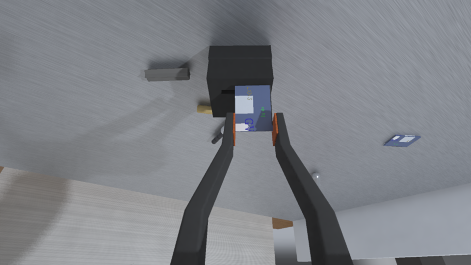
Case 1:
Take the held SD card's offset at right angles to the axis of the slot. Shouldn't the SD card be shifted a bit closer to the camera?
No
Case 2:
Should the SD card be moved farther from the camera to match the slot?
Yes
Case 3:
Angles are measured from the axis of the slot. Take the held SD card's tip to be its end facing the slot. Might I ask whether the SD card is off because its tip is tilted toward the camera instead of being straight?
Yes
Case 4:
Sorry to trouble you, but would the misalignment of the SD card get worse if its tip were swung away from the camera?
No
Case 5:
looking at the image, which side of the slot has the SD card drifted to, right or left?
right
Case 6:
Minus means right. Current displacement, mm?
-9 mm
